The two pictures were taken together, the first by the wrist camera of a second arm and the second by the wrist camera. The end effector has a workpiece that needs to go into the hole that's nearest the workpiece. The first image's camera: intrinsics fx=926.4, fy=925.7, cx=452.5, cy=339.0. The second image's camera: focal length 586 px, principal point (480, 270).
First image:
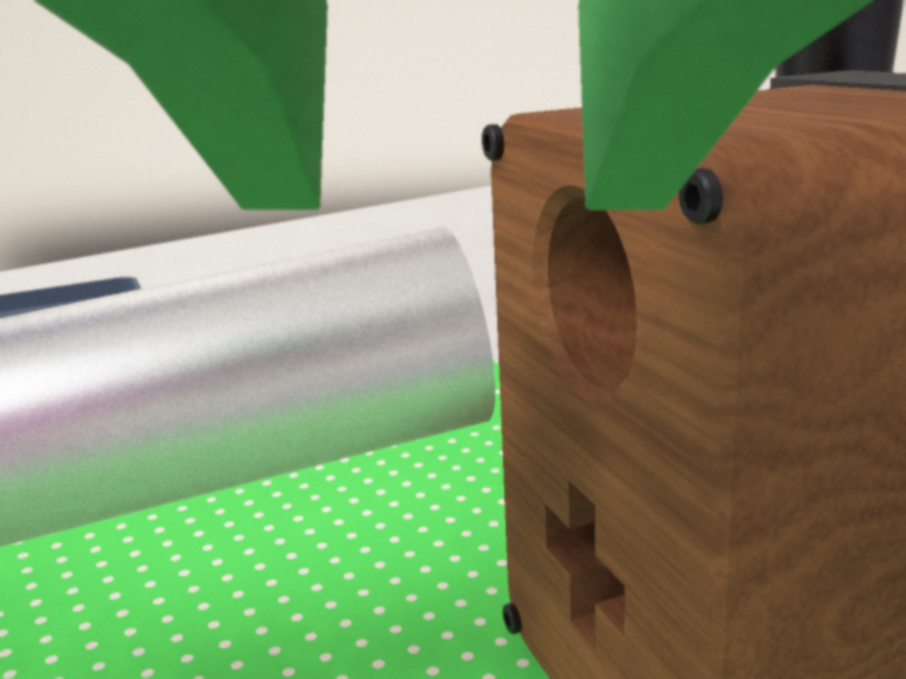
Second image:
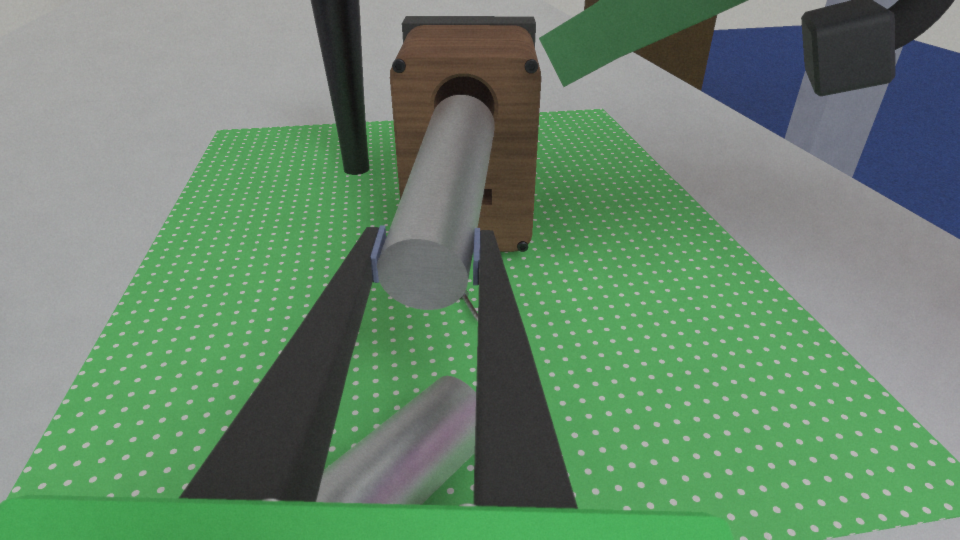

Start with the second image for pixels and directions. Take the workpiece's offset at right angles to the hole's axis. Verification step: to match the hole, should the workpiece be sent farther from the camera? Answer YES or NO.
NO
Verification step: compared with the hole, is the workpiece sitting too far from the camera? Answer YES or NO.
YES
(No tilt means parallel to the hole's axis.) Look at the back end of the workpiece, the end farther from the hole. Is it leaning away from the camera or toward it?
Away
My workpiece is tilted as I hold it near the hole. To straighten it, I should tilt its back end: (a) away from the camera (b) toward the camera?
b
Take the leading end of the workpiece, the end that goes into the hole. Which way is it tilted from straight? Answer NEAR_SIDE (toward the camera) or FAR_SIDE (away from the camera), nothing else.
NEAR_SIDE
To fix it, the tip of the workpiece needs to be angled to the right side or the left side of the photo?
It needs to be angled to the left side.
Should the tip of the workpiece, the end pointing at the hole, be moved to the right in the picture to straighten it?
No
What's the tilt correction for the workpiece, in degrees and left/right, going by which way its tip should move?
4° left
